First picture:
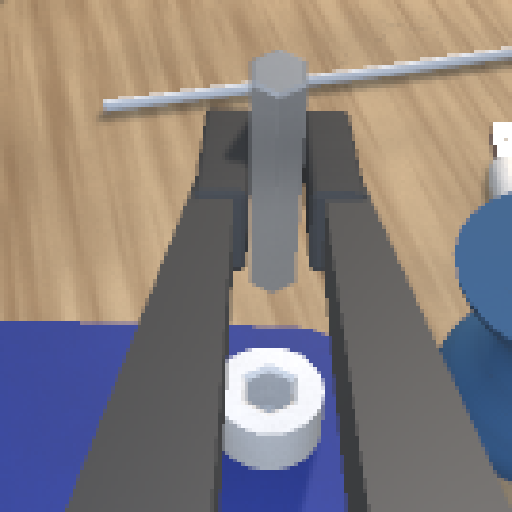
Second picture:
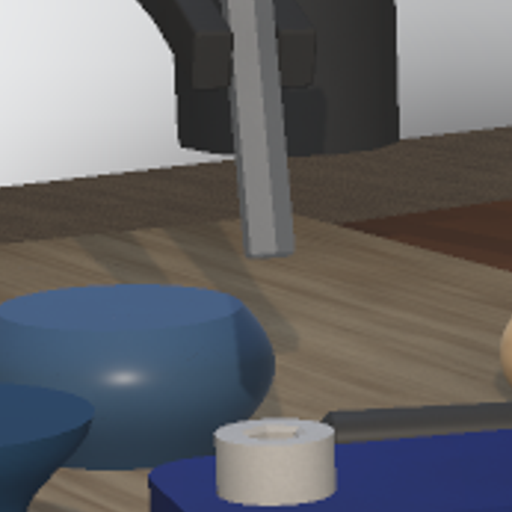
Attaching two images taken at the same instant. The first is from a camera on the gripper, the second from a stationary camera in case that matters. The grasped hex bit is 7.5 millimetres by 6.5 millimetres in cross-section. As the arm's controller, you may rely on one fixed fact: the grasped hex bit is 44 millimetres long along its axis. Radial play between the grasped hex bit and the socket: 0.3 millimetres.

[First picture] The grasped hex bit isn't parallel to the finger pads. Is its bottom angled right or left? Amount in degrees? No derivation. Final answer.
0°

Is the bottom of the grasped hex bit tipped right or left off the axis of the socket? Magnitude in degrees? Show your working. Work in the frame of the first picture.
Bottom at [272, 272]
30 mm back along its center line: [276, 143]
If it were straight, that would be at [278, 103]
The difference has a component of 0.1 px left
At about 8.03 px/mm, that's 0.1 / 8.03 = 0.0 mm
Its upper end leans asin(0.0 / 30) = 0° that way
Final answer: 0°

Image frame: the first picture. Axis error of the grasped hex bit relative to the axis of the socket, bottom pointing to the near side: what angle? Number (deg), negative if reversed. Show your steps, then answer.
If it were straight, the grasped hex bit would be seen about 45° from end-on
It's seen about 31° from end-on
Its upper end leans 45 - 31 = 14° to the near side, so its bottom points to the far side
Final answer: -14
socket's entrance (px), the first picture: [269, 388]
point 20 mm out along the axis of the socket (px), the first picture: [272, 299]
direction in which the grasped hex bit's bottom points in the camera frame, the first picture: [0.00, 0.64, 0.76]
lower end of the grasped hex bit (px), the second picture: [270, 257]
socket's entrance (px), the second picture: [274, 432]
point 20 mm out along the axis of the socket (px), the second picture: [270, 296]
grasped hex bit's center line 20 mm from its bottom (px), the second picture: [257, 117]
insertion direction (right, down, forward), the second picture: [-0.02, 0.96, 0.26]
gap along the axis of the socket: 25.7 mm
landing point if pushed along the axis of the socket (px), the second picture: [275, 431]
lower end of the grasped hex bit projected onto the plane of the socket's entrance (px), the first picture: [267, 389]
